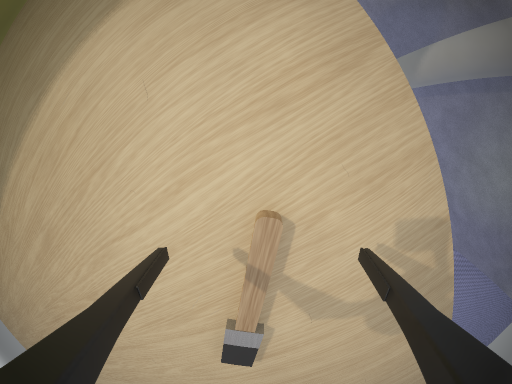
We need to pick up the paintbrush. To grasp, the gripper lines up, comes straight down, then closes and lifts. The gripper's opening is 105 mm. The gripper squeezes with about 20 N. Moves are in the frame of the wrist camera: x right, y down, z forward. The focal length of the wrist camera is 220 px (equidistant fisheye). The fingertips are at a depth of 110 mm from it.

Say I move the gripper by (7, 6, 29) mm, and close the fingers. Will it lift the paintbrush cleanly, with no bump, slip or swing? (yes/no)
no

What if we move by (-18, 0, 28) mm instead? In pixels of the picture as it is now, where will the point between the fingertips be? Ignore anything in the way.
(233, 244)

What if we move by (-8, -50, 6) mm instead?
(248, 160)

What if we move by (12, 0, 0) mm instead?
(286, 256)
